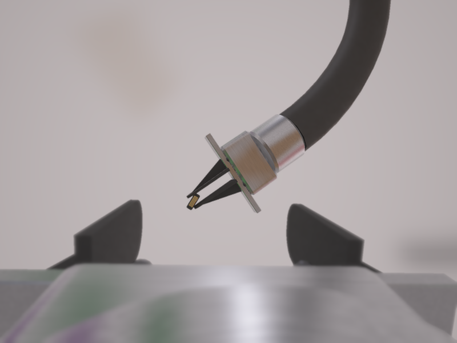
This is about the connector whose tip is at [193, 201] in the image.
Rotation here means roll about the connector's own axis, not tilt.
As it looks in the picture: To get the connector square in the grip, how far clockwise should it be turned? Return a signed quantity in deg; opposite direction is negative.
24
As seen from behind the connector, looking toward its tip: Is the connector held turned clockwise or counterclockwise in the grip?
Clockwise
